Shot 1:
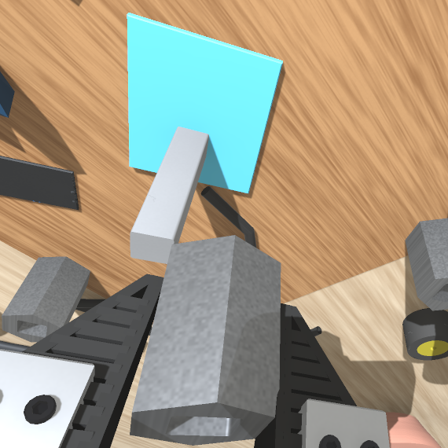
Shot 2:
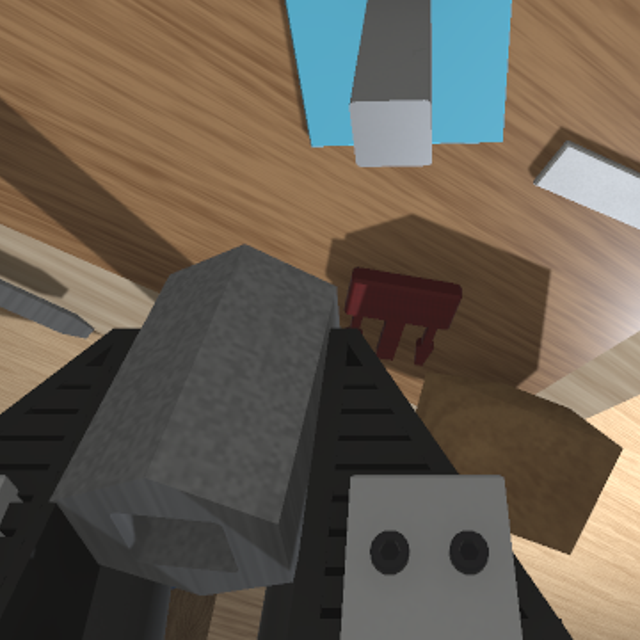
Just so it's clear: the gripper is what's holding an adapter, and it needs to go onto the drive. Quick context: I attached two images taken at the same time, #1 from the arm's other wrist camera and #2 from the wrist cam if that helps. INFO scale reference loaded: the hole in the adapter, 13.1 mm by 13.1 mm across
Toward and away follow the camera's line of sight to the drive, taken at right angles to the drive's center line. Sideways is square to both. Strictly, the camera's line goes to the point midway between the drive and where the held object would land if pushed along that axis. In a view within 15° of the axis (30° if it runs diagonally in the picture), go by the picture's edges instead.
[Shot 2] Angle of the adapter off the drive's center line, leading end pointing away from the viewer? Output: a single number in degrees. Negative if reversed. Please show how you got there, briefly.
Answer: Leading end at (259, 312)
30 mm back along its center line: (196, 488)
If it were straight, that would be at (214, 495)
The difference has a component of 3.6 px toward the viewer
At about 3.47 px/mm, that's 3.6 / 3.47 = 1.0 mm
Its back end leans asin(1.0 / 30) = 2° that way, so its leading end points away from the viewer
=> 2
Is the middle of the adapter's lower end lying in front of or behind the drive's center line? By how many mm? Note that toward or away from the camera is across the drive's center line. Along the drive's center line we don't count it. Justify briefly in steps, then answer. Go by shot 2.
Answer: Shot 2: leading end at (259, 312), drive at (392, 134)
Shot 1: leading end at (222, 270), drive at (151, 248)
Let g be the gap along the axis, d the offset away from shot 2's camera, and s the offset to the right in shot 2
s ≈ -16.0 mm
In shot 2 it looks 30.1 mm out along the axis: 0.57 g + 0.81 d + 0.11 s = 30.1
In shot 1 it looks 0.0 mm out along the axis: 0.79 g - 0.61 d - 0.04 s = 0.0
Solving: g = 19.2 mm, d = 25.9 mm
=> 25.9 mm behind
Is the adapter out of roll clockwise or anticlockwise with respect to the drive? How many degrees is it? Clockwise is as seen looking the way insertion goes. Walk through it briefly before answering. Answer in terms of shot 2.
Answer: Across its leading end, its midline runs from (180, 306) to (339, 318)
Matched to the drive, that would run from (181, 309) to (339, 315)
So it's rolled about 3° clockwise
=> 3° clockwise
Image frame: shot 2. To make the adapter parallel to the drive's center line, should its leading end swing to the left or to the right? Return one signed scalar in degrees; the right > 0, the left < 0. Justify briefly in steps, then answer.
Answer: Leading end at (259, 312)
30 mm back along its center line: (196, 488)
If it were straight, that would be at (214, 495)
The difference has a component of 17.7 px to the left
At about 8.04 px/mm, that's 17.7 / 8.04 = 2.2 mm
Its back end leans asin(2.2 / 30) = 4° that way, so its leading end points to the right
=> -4
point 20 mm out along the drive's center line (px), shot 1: (131, 303)
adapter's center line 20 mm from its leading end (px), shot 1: (213, 344)
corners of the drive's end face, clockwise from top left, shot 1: (129, 231), (174, 239), (171, 264), (130, 257)
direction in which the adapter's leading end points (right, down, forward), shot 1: [-0.06, -0.75, 0.66]
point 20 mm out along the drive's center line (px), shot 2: (385, 218)
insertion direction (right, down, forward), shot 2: [0.03, -0.67, 0.74]
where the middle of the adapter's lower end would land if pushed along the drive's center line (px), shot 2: (279, 231)
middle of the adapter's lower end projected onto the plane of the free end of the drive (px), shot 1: (233, 218)
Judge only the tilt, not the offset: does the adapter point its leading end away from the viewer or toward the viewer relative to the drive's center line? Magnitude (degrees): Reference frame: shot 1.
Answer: 3° toward
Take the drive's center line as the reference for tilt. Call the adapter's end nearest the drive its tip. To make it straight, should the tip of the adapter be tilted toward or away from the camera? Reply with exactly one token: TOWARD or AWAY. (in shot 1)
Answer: AWAY
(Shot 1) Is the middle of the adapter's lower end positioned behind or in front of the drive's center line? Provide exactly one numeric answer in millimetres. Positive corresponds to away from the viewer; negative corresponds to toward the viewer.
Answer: -22.9
